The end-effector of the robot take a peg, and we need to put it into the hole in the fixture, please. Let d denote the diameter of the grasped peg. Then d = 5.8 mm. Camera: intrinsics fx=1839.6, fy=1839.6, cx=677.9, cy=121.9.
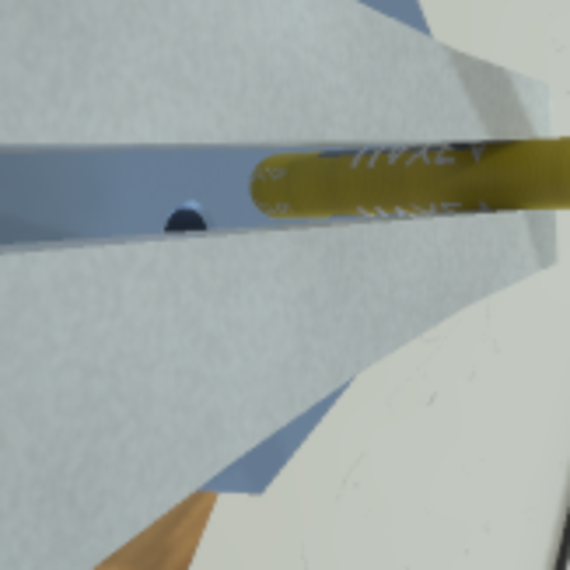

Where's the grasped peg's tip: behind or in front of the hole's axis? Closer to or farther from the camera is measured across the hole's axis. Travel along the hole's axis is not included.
in front

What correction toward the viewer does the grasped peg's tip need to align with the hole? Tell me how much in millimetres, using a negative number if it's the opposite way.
-4.3
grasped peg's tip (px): [257, 187]
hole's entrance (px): [190, 239]
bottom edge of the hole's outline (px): [191, 272]
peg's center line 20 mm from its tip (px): [446, 178]
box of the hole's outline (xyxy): [168, 207, 212, 272]
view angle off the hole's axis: 48 degrees
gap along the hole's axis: 11.7 mm
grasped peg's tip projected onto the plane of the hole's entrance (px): [156, 192]
